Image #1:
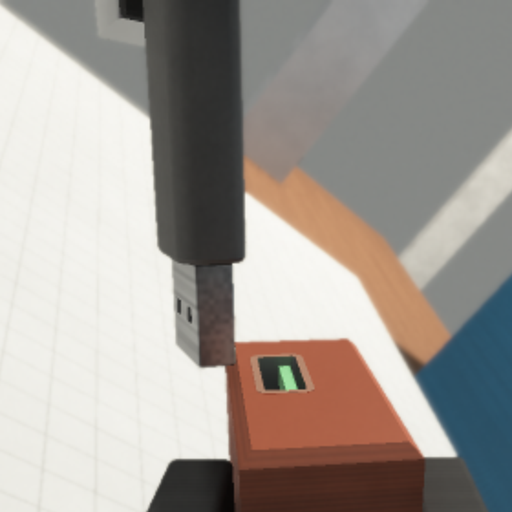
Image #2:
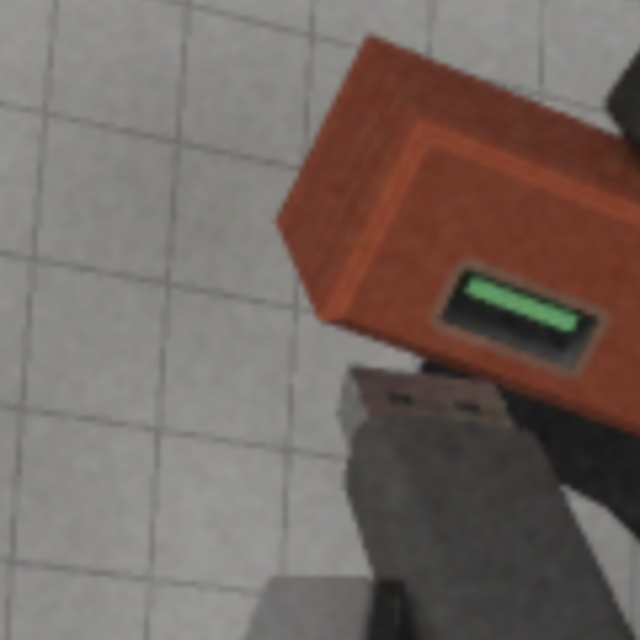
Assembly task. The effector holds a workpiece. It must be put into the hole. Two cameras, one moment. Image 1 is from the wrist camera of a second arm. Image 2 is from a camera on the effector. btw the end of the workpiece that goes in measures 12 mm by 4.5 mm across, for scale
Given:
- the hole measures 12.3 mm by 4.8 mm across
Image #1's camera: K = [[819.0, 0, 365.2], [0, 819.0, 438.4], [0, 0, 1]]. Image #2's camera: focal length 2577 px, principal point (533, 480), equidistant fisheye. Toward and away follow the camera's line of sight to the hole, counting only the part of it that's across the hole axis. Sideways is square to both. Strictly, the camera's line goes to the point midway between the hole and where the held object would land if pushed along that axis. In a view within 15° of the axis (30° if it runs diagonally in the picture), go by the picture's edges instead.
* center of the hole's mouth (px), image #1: (280, 372)
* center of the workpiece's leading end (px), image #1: (204, 355)
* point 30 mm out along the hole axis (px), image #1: (276, 101)
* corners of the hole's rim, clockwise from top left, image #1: (256, 357), (295, 356), (307, 389), (264, 391)
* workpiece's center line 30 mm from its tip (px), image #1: (193, 90)
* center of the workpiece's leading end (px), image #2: (415, 398)
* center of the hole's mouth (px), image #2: (520, 319)
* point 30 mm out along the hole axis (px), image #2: (628, 502)
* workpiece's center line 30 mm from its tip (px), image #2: (489, 581)
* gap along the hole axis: 0.8 mm
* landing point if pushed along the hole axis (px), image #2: (413, 393)
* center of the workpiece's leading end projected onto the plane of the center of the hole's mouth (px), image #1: (205, 361)

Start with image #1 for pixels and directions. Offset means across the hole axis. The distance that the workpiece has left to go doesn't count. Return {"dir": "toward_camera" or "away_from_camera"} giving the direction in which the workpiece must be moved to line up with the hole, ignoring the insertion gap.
{"dir": "toward_camera"}

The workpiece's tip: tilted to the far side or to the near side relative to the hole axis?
near side

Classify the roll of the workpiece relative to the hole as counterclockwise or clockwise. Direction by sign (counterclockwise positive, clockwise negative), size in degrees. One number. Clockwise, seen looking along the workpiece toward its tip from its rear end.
14

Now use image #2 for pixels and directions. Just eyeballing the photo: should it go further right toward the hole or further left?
It should go further right.
